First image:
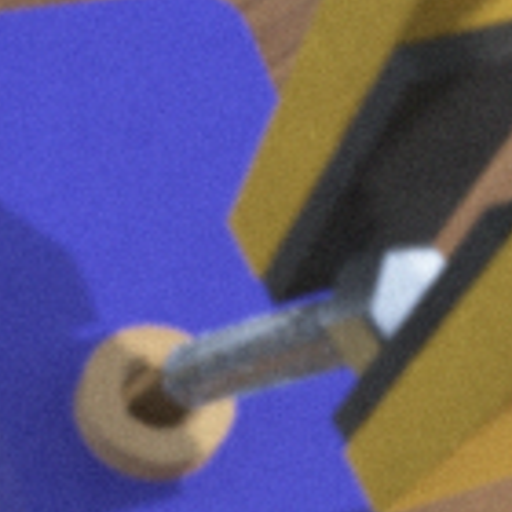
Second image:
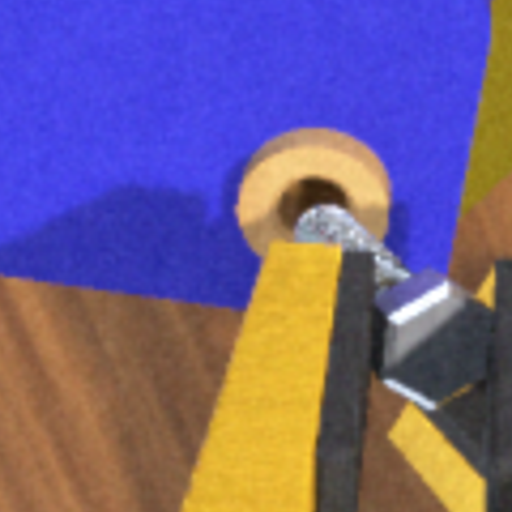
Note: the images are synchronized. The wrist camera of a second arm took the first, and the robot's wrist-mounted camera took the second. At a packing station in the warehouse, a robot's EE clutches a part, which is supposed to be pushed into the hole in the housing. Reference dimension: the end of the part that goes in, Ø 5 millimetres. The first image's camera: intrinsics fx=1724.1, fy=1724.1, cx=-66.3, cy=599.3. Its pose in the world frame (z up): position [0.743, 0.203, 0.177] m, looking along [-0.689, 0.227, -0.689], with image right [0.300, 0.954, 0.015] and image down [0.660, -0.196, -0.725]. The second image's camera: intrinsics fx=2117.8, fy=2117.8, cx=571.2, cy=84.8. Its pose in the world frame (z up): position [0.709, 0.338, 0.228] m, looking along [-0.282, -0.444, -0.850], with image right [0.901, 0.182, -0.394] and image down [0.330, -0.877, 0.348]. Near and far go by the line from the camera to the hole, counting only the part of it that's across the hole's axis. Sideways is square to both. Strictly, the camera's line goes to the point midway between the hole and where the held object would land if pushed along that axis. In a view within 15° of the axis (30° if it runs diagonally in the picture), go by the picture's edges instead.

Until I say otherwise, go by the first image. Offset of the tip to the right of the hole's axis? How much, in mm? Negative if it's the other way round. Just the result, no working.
1

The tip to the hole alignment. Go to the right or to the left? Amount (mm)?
Left, 1 mm

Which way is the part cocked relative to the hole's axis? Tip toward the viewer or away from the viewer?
Away

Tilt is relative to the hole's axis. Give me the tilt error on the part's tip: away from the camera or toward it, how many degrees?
Away from the camera, 6°

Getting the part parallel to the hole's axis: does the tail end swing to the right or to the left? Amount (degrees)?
Left, 25 deg
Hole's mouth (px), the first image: (159, 393)
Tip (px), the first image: (188, 375)
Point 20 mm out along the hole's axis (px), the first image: (238, 244)
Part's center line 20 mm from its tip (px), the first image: (372, 322)
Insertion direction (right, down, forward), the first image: [-0.14, 0.38, 0.92]
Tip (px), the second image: (323, 234)
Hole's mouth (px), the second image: (313, 213)
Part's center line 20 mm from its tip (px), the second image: (418, 326)
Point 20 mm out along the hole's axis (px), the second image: (289, 358)
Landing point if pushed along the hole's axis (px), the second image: (327, 206)
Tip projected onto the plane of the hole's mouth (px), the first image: (173, 403)
